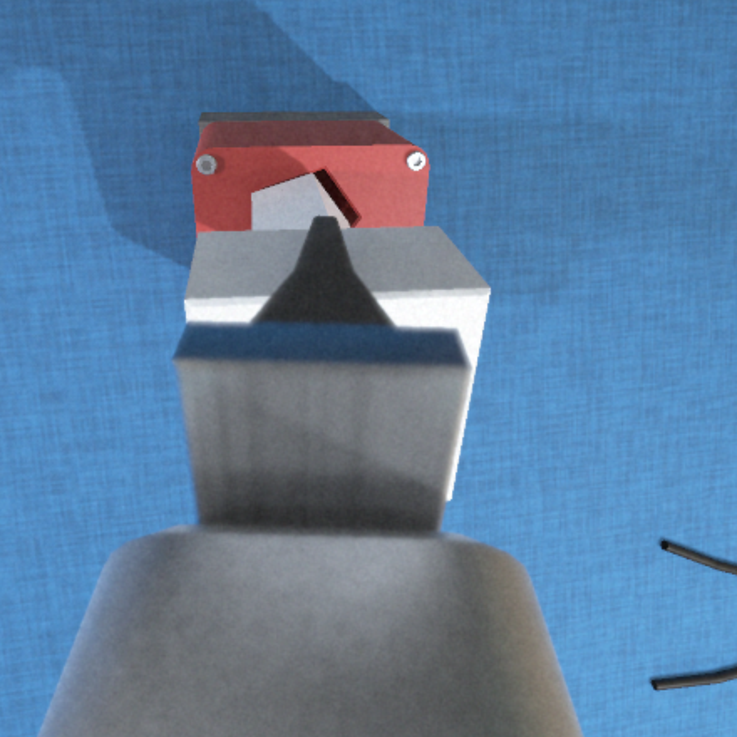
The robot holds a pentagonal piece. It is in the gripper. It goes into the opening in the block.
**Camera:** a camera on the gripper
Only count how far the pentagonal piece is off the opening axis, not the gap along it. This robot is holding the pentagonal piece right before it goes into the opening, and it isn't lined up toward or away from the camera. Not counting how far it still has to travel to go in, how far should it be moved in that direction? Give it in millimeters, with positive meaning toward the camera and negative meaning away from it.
-2 mm

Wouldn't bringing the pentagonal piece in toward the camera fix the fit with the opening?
No

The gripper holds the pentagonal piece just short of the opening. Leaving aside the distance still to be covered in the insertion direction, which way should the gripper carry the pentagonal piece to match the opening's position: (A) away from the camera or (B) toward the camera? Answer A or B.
A

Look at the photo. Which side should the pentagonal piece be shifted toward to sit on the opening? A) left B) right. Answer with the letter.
B

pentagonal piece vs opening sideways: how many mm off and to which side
5 mm, left

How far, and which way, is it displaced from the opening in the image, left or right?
5 mm left
